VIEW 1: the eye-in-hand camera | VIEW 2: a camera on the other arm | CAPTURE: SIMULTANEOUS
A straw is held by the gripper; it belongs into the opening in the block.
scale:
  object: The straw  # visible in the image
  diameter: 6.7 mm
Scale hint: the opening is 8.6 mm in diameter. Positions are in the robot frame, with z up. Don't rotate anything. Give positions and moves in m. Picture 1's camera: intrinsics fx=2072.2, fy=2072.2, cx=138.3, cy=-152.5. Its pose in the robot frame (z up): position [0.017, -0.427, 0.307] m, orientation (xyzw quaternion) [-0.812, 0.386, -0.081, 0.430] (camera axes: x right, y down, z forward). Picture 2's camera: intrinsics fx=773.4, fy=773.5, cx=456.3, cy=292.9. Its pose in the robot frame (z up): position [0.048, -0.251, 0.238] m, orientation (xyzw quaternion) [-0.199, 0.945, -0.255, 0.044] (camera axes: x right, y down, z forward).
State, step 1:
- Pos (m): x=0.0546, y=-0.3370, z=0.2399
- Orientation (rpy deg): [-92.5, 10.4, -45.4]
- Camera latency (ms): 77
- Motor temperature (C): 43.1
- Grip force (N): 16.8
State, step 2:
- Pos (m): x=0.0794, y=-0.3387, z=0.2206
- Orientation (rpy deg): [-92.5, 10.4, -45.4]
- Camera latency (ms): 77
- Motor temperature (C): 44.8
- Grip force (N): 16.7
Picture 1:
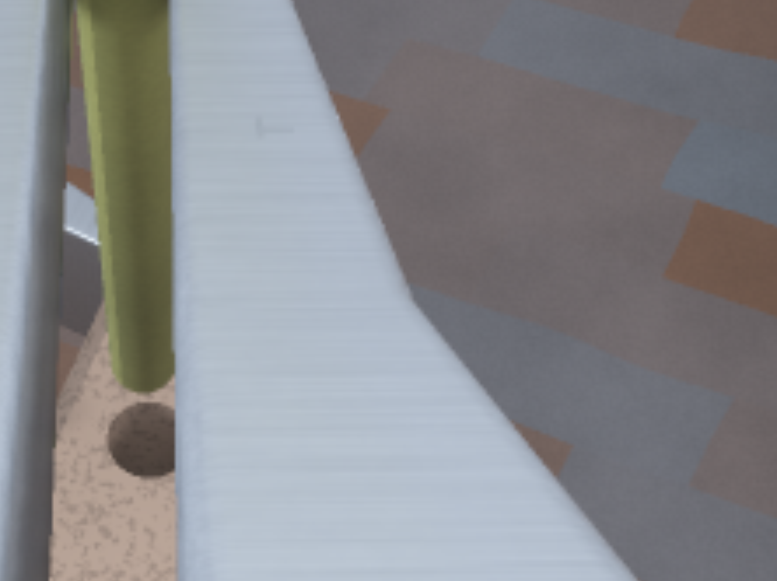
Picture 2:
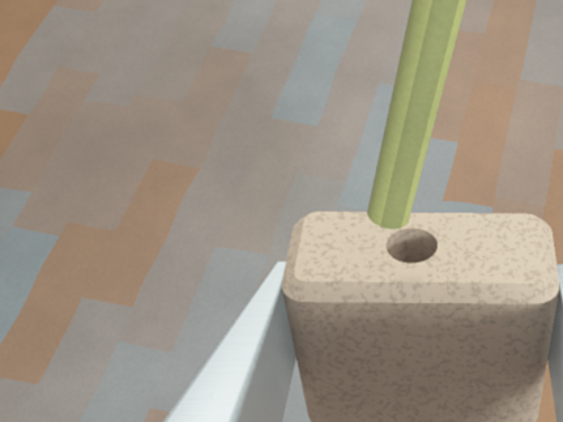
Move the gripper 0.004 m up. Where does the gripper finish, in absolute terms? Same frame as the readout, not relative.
x=0.0794, y=-0.3387, z=0.2246
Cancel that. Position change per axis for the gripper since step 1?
x=0.0248, y=-0.0017, z=-0.0193
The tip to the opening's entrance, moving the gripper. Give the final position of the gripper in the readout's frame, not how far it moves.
x=0.0763, y=-0.3401, z=0.2121
